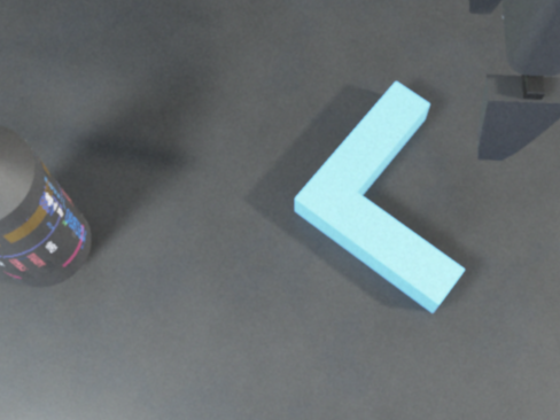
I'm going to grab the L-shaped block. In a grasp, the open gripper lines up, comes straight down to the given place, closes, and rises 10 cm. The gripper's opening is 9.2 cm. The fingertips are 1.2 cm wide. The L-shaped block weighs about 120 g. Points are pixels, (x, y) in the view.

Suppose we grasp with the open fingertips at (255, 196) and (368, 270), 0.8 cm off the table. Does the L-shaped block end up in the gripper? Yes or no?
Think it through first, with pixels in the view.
Way in: a finger hits the L-shaped block at (381, 261).
Answer: No
